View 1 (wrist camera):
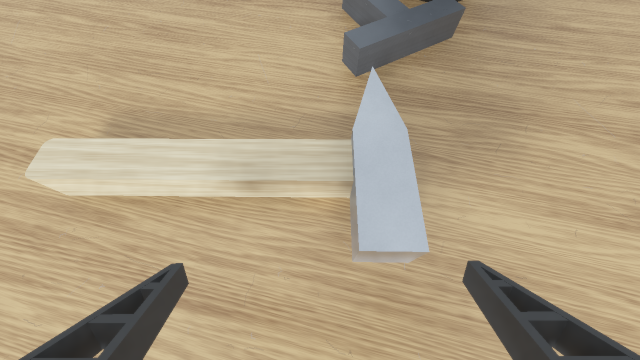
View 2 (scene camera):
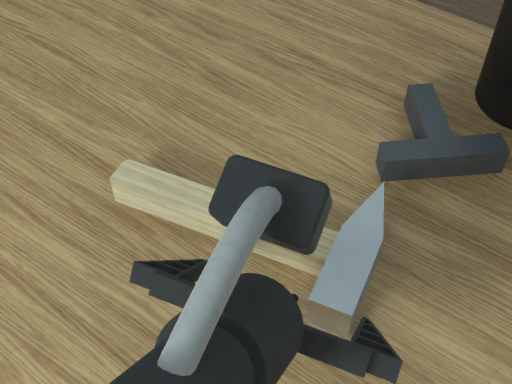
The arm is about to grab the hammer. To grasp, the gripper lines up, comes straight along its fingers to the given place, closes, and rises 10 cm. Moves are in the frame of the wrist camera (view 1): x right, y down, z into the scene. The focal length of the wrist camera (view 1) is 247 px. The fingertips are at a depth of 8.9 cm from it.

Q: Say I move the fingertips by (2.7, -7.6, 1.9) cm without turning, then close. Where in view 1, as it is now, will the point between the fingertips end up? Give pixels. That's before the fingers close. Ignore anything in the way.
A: (385, 81)

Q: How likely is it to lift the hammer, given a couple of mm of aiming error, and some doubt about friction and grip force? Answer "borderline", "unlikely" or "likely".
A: unlikely
